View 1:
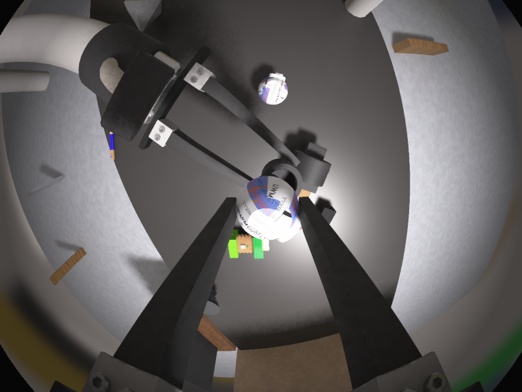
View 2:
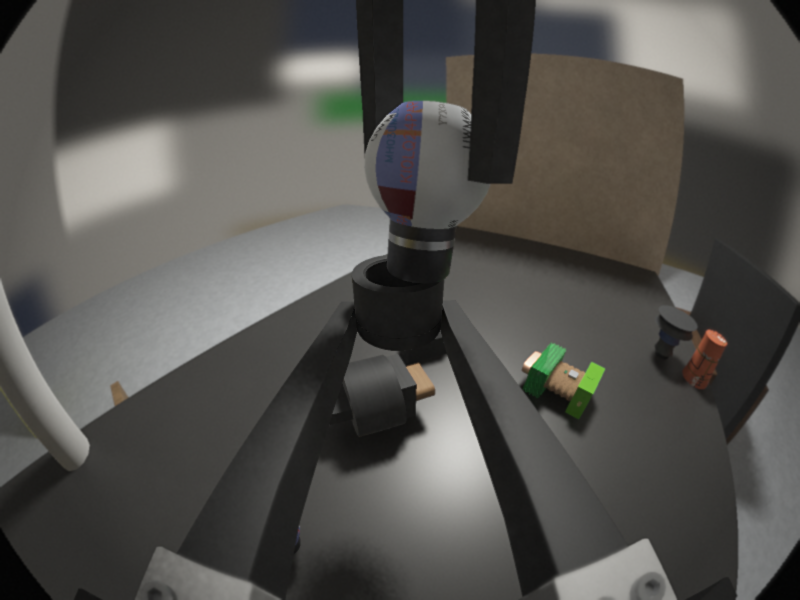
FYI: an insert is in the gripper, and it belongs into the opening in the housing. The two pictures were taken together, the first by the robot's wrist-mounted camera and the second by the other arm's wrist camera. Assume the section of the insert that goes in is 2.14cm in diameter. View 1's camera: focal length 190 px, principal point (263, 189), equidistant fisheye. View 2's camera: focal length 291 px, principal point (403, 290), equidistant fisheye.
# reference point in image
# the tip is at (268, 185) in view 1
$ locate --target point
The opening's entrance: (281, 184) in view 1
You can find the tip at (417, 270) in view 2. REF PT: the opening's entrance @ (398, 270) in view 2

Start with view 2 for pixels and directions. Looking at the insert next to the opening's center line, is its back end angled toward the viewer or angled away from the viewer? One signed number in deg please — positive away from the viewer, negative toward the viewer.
2
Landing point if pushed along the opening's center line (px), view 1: (268, 184)
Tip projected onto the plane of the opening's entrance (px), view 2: (417, 280)
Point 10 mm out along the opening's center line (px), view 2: (397, 245)
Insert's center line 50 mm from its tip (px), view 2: (433, 117)
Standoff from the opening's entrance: 3.8 mm
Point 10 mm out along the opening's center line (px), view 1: (282, 188)
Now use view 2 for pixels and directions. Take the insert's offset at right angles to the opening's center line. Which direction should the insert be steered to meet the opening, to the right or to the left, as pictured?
It should be steered to the left.
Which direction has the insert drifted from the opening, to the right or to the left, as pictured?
It has drifted to the right.
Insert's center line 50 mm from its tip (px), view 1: (266, 221)
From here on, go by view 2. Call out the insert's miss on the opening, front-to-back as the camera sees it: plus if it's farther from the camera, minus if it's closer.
-7.9 mm
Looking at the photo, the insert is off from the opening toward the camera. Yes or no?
Yes
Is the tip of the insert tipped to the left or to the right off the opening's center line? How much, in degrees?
Left, 5°
